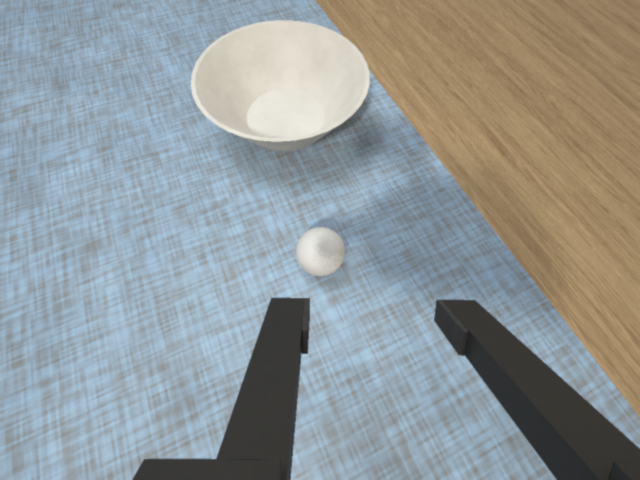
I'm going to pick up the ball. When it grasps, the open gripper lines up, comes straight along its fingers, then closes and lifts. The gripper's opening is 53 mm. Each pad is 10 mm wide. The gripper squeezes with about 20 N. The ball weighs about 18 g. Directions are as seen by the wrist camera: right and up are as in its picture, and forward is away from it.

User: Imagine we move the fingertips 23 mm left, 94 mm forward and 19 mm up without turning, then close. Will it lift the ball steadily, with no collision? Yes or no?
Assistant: No
